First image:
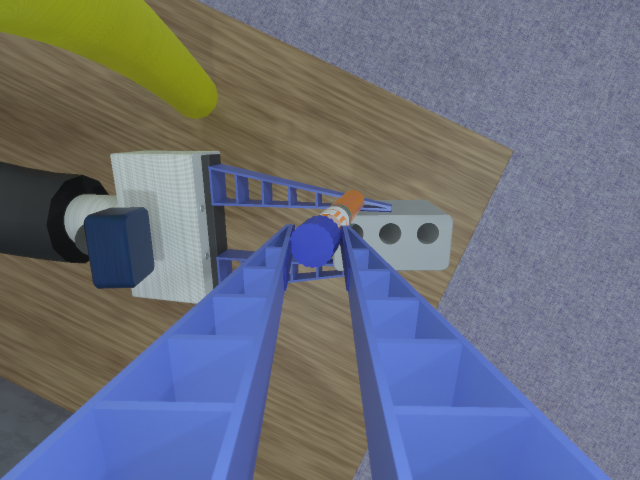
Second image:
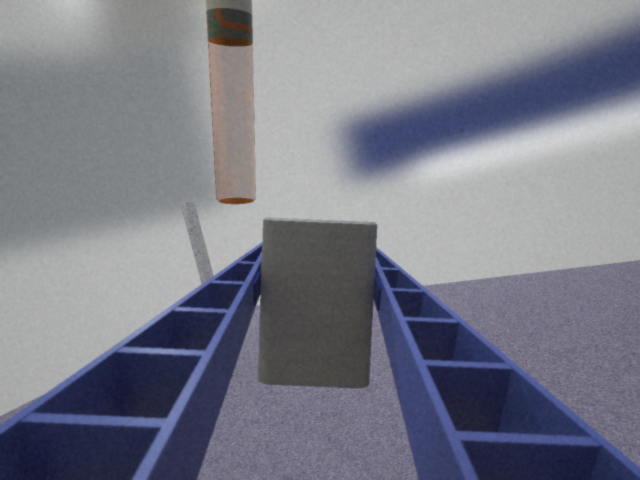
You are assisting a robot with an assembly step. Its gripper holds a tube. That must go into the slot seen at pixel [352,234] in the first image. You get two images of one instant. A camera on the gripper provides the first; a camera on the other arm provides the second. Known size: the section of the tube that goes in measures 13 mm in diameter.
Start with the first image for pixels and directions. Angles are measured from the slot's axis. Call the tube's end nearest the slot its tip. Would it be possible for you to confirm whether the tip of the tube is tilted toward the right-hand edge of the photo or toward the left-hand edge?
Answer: It is tilted toward the right-hand edge.
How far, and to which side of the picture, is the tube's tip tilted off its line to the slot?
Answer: 13.6° to the right
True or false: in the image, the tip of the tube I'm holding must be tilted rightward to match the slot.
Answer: False
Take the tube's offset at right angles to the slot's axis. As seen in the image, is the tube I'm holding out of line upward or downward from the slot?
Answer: upward
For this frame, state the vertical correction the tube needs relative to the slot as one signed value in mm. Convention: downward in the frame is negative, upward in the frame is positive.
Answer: -21.5 mm
